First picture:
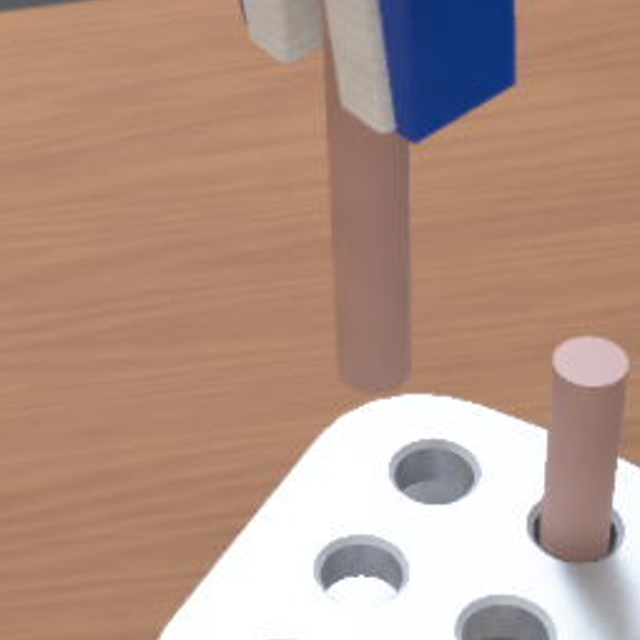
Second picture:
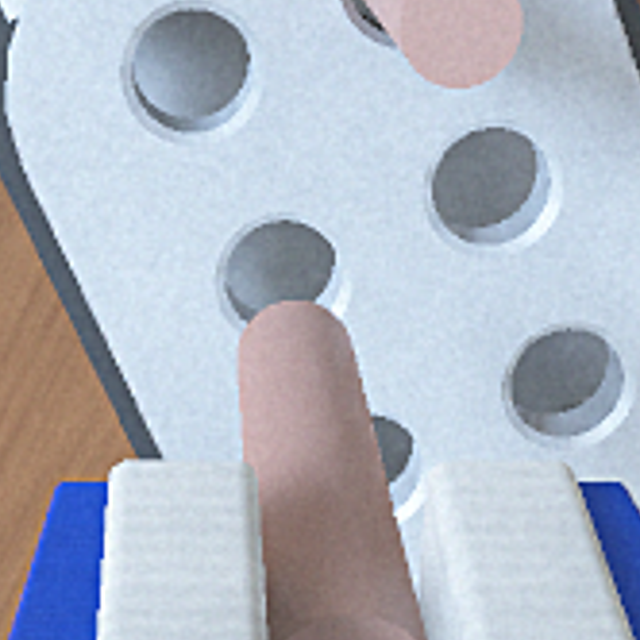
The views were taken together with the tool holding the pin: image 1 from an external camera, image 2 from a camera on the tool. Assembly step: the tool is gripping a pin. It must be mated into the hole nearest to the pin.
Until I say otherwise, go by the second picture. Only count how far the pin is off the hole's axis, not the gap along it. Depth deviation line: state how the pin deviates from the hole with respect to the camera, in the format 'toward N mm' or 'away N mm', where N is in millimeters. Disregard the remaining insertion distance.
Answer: toward 4 mm
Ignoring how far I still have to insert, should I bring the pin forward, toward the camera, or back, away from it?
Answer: I should bring it back.
